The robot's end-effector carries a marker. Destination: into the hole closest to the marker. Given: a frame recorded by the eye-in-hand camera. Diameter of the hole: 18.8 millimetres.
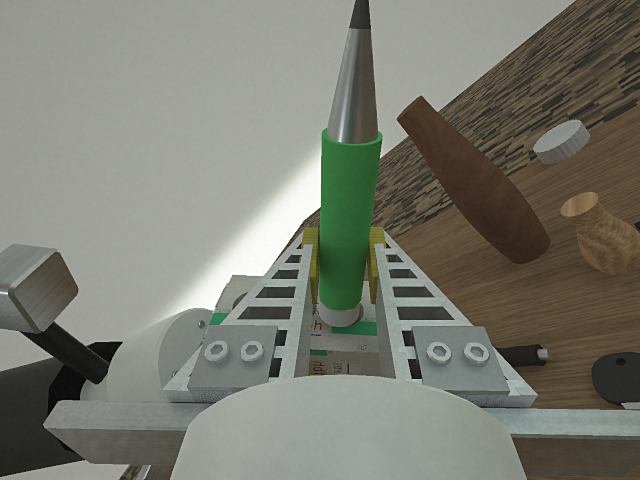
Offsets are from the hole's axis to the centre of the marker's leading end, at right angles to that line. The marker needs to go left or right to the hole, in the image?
Right
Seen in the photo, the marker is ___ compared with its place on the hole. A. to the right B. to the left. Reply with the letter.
B
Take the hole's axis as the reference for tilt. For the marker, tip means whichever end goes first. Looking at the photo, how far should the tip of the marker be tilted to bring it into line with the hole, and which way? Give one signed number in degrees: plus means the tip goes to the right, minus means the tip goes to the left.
4°
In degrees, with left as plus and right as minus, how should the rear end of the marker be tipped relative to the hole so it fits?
+4°
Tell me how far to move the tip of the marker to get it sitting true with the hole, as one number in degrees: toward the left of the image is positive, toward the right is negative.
-4°
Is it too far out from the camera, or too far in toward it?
Too far in toward the camera, 5.8 mm.
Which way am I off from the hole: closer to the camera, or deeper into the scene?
Closer to the camera.
